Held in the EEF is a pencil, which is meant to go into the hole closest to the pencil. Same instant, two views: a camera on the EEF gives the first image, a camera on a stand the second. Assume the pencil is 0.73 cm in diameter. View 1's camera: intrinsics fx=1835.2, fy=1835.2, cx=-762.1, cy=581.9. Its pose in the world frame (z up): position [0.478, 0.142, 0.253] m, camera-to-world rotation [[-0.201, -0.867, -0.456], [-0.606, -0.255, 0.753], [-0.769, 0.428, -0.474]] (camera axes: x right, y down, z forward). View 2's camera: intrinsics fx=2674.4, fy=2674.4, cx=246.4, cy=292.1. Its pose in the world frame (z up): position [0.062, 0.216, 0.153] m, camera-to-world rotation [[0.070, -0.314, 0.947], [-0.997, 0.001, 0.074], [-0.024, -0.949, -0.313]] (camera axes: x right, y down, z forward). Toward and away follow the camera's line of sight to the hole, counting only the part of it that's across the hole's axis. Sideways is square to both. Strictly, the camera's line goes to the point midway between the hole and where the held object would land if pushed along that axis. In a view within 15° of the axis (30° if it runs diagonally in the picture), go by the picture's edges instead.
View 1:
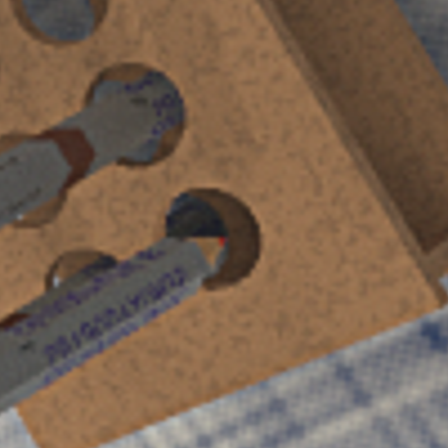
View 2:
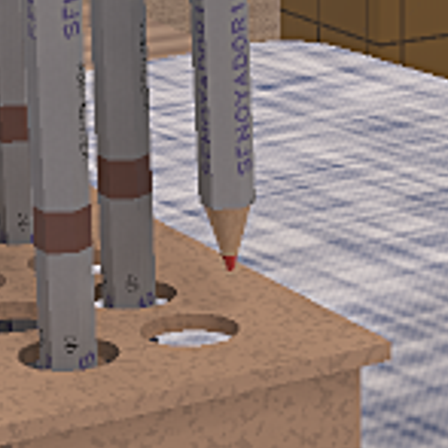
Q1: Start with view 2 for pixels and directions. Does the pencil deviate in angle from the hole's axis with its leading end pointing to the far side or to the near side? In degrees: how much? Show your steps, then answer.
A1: Leading end at (230, 270)
30 mm back along its center line: (220, 44)
If it were straight, that would be at (224, 44)
The difference has a component of 1.0 px to the far side
At about 1.78 px/mm, that's 1.0 / 1.78 = 0.6 mm
Its tail end leans asin(0.6 / 30) = 1° that way, so its leading end points to the near side
Final answer: Near side, 1 degree
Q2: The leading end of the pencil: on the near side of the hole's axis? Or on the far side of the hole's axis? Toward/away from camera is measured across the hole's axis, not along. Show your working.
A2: View 2: leading end at (230, 270), hole at (189, 329)
View 1: leading end at (222, 239), hole at (206, 239)
Let g be the gap along the axis, d the offset away from view 2's camera, and s the offset to the right in view 2
s ≈ 5.5 mm
In view 2 it looks 7.4 mm out along the axis: 0.95 g + 0.33 d = 7.4
In view 1 it looks 1.0 mm across the axis (down is positive): -0.82 d + 0.57 s = 1.0
Solving: g = 6.9 mm, d = 2.6 mm
Final answer: Far side
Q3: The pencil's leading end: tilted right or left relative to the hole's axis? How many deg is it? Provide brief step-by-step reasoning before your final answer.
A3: Leading end at (230, 270)
30 mm back along its center line: (220, 44)
If it were straight, that would be at (224, 44)
The difference has a component of 3.8 px left
At about 7.91 px/mm, that's 3.8 / 7.91 = 0.5 mm
Its tail end leans asin(0.5 / 30) = 1° that way, so its leading end points right
Final answer: Right, 1 degree
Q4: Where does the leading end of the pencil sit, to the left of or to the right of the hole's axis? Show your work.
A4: Leading end at (230, 270), hole at (189, 329)
Gap along the axis ≈ 7.0 mm
Pushed straight in, it lands at (231, 321)
Its miss has a component of 42.5 px right
Scale that way ≈ 7.68 px/mm
Offset = 42.5 / 7.68 = 5.5 mm
Final answer: Right
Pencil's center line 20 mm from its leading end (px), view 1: (126, 297)
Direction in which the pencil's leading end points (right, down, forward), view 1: [0.78, -0.41, 0.47]
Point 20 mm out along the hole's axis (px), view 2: (184, 180)
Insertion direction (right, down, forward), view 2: [0.02, 0.95, 0.31]
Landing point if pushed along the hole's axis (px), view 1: (252, 219)
